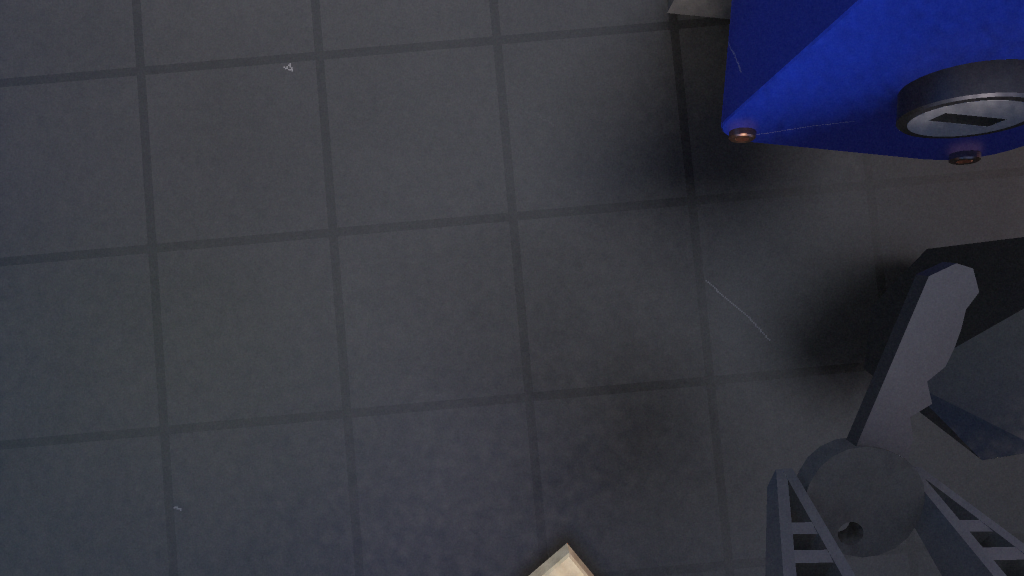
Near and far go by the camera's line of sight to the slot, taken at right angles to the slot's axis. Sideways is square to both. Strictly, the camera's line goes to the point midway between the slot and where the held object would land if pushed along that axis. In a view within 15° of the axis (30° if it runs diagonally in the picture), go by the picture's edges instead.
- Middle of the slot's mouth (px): [967, 119]
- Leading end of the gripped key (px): [957, 265]
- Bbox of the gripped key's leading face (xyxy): [942, 261, 973, 268]
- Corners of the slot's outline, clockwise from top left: [928, 120], [945, 112], [1007, 118], [987, 126]
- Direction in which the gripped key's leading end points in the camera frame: [0.30, -0.95, -0.14]
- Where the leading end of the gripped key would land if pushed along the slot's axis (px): [967, 119]
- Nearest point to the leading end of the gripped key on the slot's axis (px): [956, 265]
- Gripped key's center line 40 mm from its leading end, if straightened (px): [939, 532]

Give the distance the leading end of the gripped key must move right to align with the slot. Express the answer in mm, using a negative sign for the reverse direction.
0

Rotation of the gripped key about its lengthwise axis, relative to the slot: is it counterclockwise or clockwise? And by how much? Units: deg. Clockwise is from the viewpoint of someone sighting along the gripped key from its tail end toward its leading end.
0 deg

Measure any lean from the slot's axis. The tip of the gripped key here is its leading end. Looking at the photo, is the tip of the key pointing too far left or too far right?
It's pointing too far right.

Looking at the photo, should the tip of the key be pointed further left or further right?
It should be pointed further left.

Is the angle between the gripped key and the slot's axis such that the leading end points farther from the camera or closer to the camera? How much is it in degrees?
0 deg
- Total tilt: 15 deg
